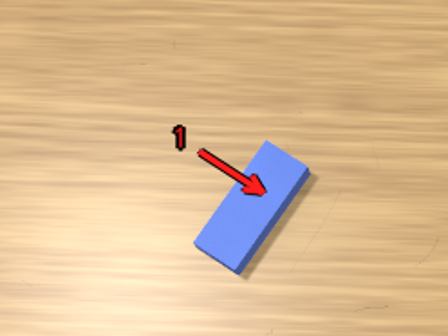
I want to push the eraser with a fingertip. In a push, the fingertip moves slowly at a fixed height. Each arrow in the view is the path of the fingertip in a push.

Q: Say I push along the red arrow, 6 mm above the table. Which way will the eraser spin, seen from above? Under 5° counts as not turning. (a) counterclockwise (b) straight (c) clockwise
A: c
